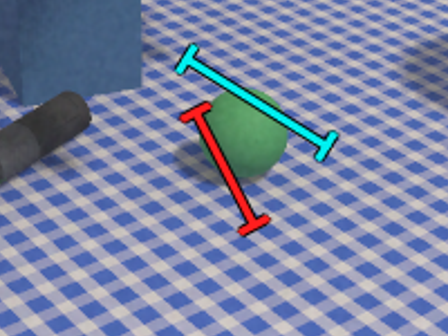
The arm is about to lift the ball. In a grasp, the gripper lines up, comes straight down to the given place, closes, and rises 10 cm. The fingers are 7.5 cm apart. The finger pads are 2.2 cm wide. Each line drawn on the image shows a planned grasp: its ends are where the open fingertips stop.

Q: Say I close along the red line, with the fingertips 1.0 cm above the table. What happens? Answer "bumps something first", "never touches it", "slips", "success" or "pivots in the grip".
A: success
